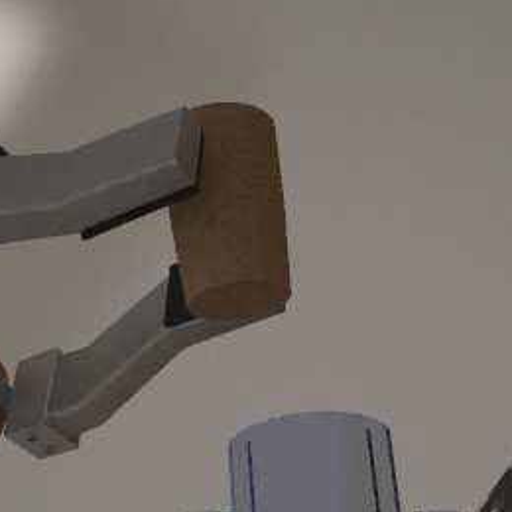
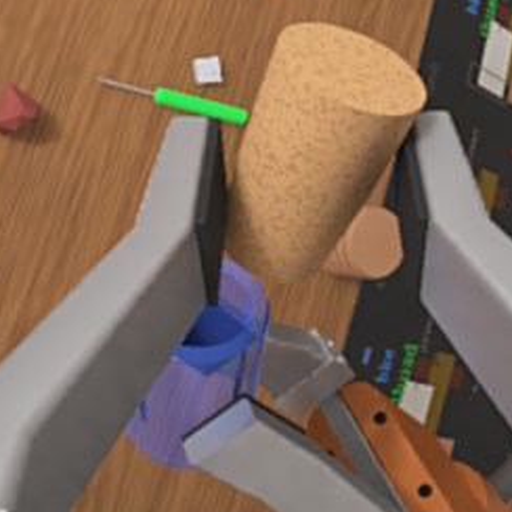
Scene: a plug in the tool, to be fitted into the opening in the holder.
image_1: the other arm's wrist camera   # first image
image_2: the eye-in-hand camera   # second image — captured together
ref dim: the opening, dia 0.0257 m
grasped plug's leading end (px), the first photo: x=239, y=301
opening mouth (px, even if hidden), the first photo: x=309, y=442
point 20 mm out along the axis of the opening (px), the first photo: x=301, y=357
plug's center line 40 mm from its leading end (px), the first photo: x=218, y=144
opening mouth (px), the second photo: x=196, y=304
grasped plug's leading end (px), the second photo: x=271, y=241
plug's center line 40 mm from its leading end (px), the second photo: x=347, y=77
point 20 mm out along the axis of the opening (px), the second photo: x=202, y=241
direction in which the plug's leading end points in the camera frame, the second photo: [-0.35, 0.82, 0.46]
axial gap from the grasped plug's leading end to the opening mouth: 29 mm
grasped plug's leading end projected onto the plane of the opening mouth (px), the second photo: x=255, y=335
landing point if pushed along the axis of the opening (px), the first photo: x=246, y=429
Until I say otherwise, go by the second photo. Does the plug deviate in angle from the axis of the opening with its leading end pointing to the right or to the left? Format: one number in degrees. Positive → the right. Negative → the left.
-11.7
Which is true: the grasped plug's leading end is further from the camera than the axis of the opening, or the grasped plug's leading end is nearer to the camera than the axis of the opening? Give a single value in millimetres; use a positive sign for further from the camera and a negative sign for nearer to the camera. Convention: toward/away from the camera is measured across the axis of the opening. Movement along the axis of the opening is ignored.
-7
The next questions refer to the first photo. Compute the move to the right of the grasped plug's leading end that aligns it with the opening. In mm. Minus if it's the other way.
12
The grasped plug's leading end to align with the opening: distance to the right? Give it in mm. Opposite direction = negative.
12
